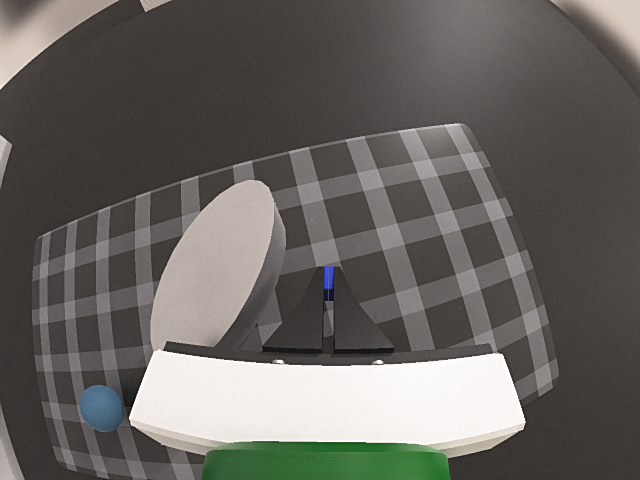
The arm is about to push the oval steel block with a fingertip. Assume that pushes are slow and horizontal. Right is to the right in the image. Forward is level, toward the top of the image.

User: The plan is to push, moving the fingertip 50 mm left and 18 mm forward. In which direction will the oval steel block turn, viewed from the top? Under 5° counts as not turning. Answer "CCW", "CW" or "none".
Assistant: CCW

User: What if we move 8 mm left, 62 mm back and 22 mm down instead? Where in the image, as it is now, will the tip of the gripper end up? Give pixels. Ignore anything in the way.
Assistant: (314, 387)

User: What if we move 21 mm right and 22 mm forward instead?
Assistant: (367, 229)

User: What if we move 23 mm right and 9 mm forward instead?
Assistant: (372, 254)

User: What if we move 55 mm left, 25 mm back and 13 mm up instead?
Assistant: (212, 317)

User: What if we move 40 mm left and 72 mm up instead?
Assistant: (188, 219)
